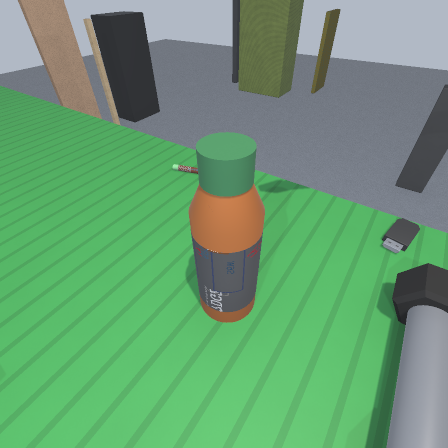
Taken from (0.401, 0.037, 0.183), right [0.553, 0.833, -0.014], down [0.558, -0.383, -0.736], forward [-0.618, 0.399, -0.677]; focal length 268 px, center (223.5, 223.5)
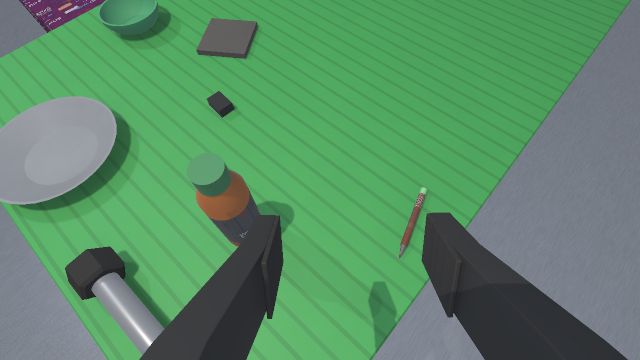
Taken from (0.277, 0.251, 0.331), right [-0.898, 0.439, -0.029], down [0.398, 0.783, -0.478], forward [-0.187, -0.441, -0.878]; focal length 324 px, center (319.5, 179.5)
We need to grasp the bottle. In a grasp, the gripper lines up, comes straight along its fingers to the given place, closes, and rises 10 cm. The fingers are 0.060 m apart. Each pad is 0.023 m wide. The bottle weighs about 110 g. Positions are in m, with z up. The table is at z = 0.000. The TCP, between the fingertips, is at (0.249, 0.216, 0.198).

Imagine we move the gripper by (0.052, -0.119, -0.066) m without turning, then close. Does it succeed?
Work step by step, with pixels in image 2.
Open fingertips: (166, 158) and (247, 157)
Their height above the table: 0.132 m
Way in: clear.
The fingers overlap it by 0.005 m from their tips.
Width at the pads: 0.027 m
Once gripped, the pads press on it head-on.
Weight: about 110 g
Center of mass: (231, 207)
The pads can hold that.
Answer: Yes.
